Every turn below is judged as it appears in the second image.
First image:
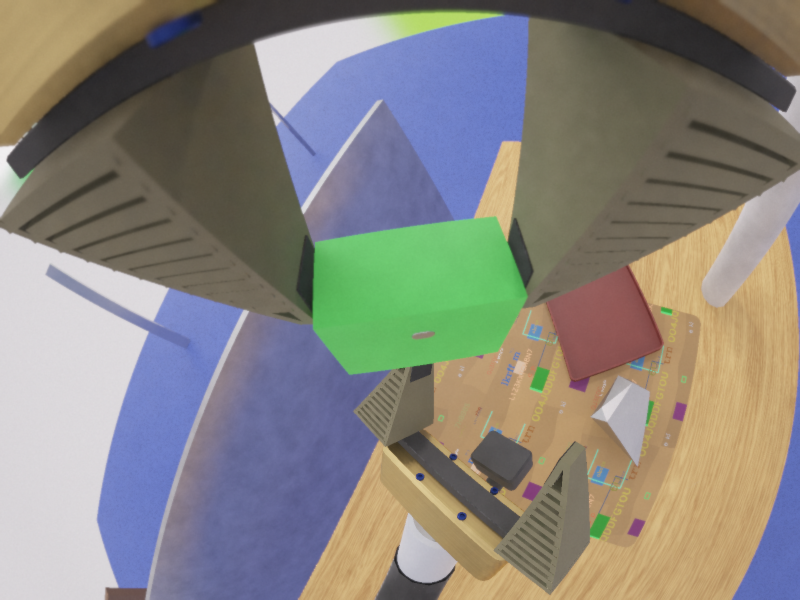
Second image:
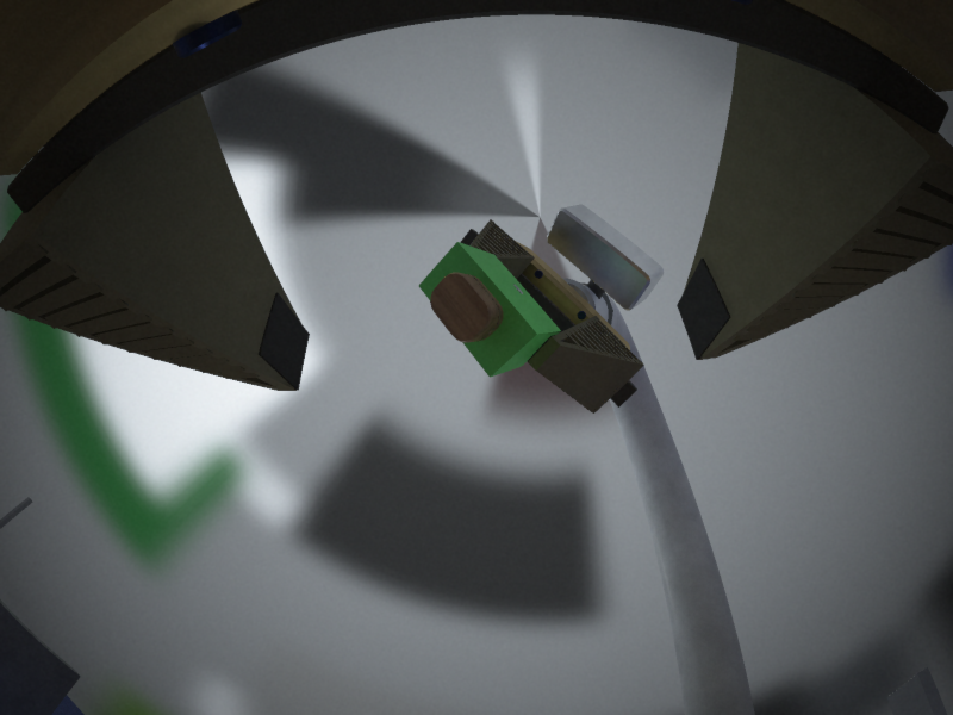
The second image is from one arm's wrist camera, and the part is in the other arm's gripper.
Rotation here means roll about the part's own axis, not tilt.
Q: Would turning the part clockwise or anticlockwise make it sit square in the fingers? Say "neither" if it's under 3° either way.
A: anticlockwise
